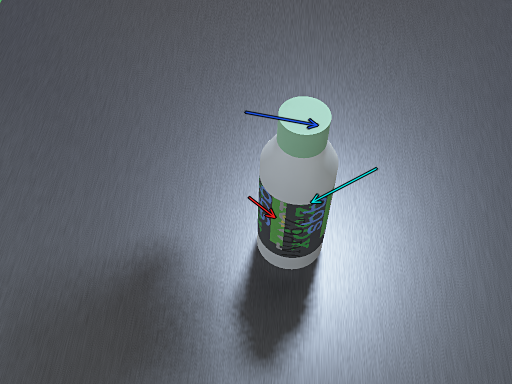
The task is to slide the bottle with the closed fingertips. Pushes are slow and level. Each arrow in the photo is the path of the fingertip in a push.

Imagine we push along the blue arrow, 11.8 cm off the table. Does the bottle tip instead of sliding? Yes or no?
Yes

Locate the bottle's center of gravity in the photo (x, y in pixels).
(295, 194)
